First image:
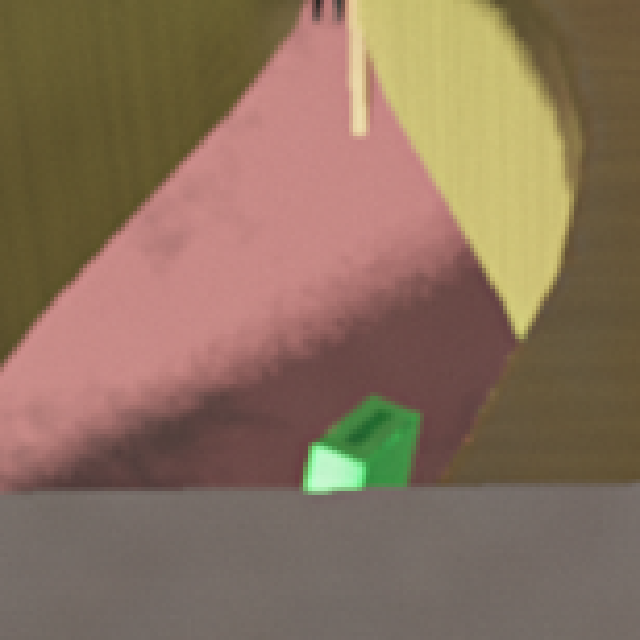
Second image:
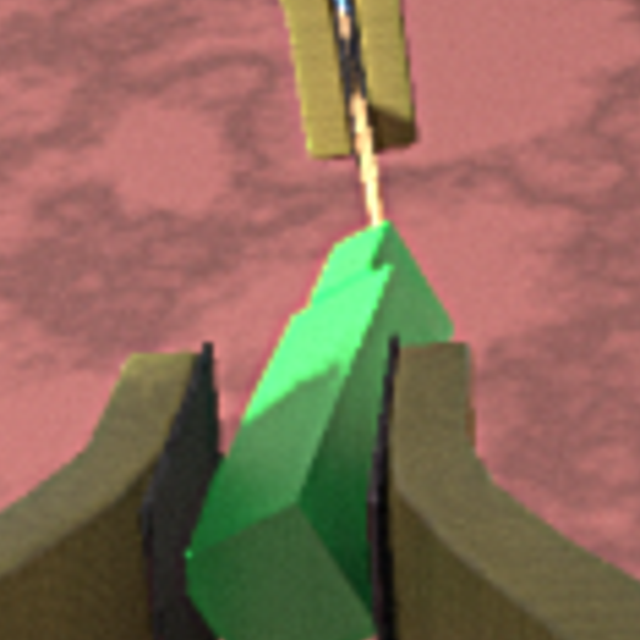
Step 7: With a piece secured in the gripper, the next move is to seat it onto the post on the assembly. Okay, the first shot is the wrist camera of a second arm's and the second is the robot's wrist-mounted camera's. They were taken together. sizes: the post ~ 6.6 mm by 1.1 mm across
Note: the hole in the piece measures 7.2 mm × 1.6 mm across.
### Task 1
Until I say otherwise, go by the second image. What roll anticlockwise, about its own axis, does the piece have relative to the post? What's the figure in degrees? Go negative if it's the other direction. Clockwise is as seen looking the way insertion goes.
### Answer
24.0
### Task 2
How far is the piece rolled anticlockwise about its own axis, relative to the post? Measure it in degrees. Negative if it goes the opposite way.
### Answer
24.0
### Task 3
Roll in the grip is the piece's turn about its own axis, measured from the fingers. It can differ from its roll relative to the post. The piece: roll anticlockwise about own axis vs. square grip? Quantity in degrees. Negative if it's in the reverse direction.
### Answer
28.1
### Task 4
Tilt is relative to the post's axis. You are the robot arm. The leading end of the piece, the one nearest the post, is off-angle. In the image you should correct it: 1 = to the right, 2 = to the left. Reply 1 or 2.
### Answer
2
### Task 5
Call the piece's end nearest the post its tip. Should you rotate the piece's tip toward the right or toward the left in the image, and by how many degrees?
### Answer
Toward the left, 10.4°
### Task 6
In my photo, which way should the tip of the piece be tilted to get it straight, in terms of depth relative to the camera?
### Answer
Toward the camera
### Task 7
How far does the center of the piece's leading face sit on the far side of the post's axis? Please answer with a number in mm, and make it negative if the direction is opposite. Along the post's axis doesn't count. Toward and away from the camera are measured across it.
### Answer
-4.7
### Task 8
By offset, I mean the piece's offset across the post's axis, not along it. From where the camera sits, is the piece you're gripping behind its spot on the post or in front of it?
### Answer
In front
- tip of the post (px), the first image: [363, 118]
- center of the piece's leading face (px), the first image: [368, 427]
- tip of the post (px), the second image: [376, 207]
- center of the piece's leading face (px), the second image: [396, 287]
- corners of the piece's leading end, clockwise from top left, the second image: [334, 247], [389, 216], [457, 328], [402, 357]
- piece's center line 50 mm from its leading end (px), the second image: [299, 539]
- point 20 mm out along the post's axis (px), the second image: [393, 293]
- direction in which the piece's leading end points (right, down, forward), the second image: [0.04, -0.38, 0.93]
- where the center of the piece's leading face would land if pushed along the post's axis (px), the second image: [371, 161]
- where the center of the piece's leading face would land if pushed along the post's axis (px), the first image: [359, 143]
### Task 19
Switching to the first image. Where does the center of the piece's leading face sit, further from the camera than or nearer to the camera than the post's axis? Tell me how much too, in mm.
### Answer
nearer, 4.7 mm
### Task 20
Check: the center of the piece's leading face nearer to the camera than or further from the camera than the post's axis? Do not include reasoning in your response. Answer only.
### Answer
nearer
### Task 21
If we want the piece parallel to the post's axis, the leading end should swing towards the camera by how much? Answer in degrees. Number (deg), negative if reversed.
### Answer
6.0
